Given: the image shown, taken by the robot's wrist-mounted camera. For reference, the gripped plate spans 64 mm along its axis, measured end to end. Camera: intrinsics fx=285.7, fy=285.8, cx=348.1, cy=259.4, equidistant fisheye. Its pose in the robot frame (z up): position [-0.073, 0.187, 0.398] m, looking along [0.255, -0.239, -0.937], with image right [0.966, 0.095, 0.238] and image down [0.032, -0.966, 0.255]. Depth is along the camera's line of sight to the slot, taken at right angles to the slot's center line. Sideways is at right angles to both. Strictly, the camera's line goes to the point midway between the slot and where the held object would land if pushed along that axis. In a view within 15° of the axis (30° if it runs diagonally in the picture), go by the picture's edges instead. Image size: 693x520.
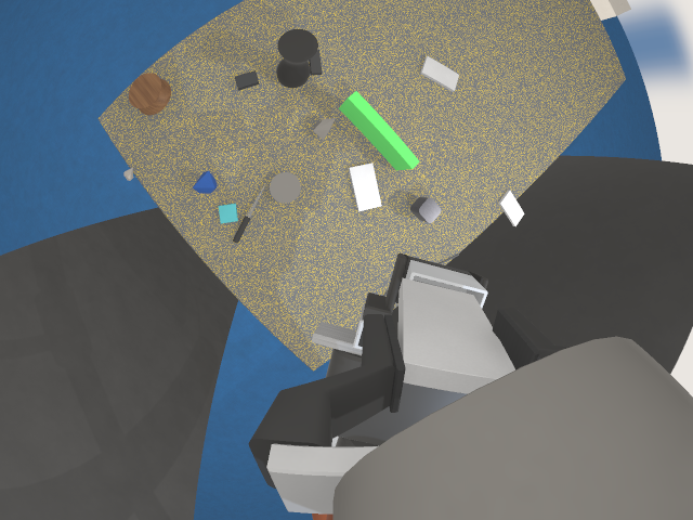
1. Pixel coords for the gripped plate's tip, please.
(436, 293)
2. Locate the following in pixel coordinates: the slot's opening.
(447, 293)
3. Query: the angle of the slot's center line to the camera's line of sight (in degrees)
23 degrees
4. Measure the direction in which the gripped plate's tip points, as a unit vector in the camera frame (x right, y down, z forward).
[0.17, -0.27, 0.95]
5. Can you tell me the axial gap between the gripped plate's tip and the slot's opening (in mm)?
4.8 mm
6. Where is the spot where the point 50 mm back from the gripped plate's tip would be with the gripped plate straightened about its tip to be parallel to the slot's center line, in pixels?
(461, 348)
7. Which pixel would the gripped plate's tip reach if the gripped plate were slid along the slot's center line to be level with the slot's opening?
(435, 289)
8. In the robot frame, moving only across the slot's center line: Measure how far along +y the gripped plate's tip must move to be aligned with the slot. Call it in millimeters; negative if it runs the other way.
-1.2
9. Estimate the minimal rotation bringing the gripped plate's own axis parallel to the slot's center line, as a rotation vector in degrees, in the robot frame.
[-3, 2, -1]
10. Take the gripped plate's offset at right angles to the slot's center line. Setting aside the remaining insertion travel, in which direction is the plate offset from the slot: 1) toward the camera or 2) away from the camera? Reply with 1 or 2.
1
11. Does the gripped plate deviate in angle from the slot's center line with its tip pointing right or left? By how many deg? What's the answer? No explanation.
Right, 3 degrees
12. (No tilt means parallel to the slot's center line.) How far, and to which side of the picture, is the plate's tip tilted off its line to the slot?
3° to the right
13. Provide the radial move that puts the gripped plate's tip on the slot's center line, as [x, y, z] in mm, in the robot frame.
[6.0, -1.2, 2.4]
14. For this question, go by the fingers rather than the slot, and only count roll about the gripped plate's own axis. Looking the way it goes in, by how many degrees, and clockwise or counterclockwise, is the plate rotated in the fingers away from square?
It's rotated 11° clockwise away from square.
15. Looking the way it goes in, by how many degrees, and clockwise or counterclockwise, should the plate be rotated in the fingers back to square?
It should be rotated 11° counterclockwise back to square.
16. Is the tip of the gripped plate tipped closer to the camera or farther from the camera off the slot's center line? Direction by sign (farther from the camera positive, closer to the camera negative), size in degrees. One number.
-1
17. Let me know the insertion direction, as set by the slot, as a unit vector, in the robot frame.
[0.37, 0.00, -0.93]
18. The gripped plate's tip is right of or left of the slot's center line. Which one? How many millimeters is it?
Left, 4.4 mm
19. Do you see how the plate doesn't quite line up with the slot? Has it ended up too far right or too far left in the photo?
It's ended up too far left.
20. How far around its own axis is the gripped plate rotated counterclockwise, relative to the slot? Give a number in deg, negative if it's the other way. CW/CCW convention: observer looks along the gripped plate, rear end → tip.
+1
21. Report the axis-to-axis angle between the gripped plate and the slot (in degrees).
3 degrees
